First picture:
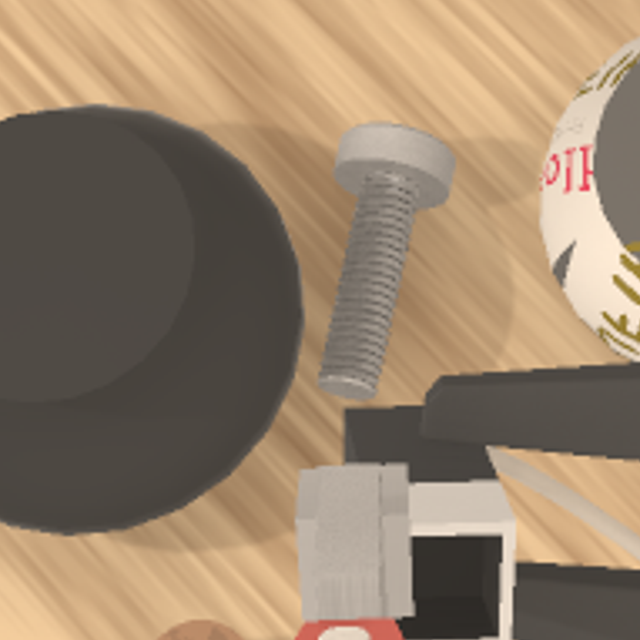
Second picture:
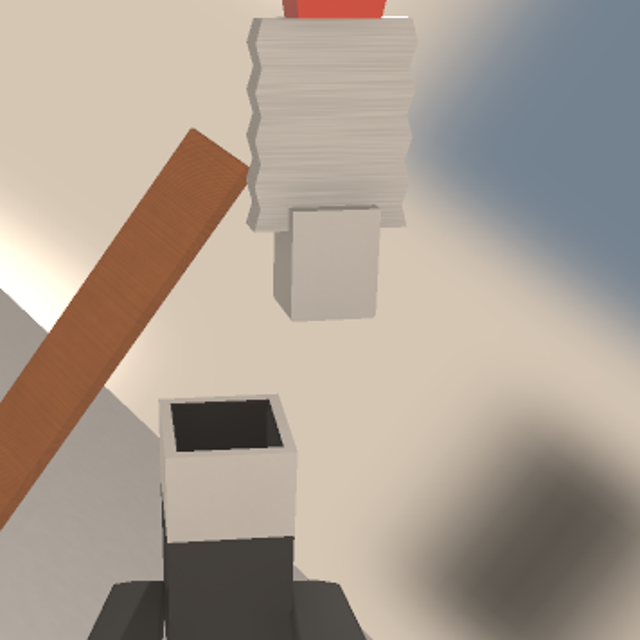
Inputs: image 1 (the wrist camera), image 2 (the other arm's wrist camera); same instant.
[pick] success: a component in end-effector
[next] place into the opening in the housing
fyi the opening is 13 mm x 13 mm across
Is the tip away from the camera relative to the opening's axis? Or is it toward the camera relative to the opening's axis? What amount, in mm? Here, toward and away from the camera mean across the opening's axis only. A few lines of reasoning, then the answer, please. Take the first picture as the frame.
The first picture: tip at (356,513), opening at (443,588)
The second picture: tip at (322,308), opening at (224,424)
Let g be the gap along the axis, d the offset away from the first picture's camera, and s the offset to the right in the first picture
s ≈ -7.1 mm
In the first picture it looks -10.4 mm out along the axis: 0.44 g + 0.9 d + 0.03 s = -10.4
In the second picture it looks 15.7 mm out along the axis: 0.88 g - 0.17 d - 0.44 s = 15.7
Solving: g = 11.1 mm, d = -16.7 mm
=> Toward, 16.7 mm
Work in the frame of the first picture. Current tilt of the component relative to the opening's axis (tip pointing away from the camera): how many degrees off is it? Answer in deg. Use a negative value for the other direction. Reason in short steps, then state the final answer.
Tip at (356,513)
20 mm back along its center line: (354,591)
If it were straight, that would be at (375,592)
The difference has a component of 5.7 px toward the camera
At about 9.13 px/mm, that's 5.7 / 9.13 = 0.6 mm
Its rear end leans asin(0.6 / 20) = 2° that way, so its tip points away from the camera
=> 2
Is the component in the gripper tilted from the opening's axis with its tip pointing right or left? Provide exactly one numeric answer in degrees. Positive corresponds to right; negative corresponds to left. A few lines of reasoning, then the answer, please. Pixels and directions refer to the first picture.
Tip at (356,513)
20 mm back along its center line: (354,591)
If it were straight, that would be at (375,592)
The difference has a component of 19.6 px left
At about 10.13 px/mm, that's 19.6 / 10.13 = 1.9 mm
Its rear end leans asin(1.9 / 20) = 5° that way, so its tip points right
=> 5
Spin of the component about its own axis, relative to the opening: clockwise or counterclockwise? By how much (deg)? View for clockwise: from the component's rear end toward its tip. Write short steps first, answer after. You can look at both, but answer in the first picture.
Across its tip, its midline runs from (306,516) to (406,511)
Matched to the opening, that would run from (306,513) to (406,514)
So it's rolled about 3° counterclockwise
=> Counterclockwise, 3°
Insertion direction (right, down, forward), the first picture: [-0.07, -0.44, 0.90]
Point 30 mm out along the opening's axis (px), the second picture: (225,197)
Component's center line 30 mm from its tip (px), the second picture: (330,77)
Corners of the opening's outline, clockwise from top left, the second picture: (171,404), (267,400), (281,446), (178,451)
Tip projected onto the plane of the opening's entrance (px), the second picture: (319,382)
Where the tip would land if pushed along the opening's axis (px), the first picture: (347,475)
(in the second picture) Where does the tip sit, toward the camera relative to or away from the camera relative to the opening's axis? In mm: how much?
Away, 13.3 mm
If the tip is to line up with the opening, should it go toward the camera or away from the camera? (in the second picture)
Toward
